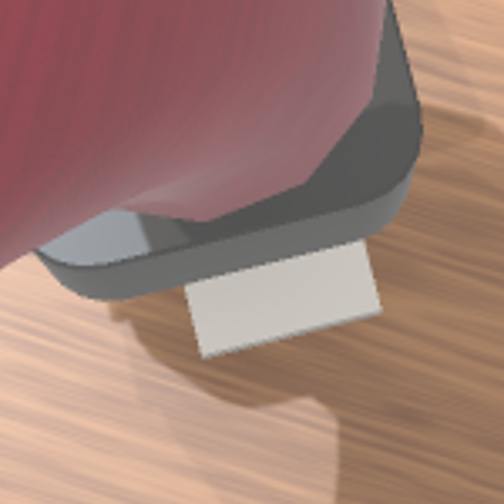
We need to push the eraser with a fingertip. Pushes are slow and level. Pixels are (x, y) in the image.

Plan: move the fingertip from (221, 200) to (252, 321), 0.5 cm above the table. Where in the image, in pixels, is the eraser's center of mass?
(282, 299)

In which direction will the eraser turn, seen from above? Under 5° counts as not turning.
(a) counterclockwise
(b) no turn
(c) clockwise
a
